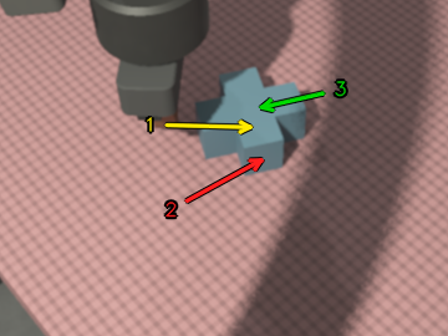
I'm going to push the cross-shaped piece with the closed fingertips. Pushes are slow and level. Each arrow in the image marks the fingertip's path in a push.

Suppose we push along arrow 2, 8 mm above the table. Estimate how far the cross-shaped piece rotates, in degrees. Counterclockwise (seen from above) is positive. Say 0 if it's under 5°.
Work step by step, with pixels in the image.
The push goes from [186, 200] to [261, 160].
In the image, it goes mostly right.
The center of mass is at [250, 120]. Projected to the push's height, it's at [250, 127].
The push's line passes below the center of mass.
Pushing right, below the center of mass, turns it counterclockwise.
Answer: 28
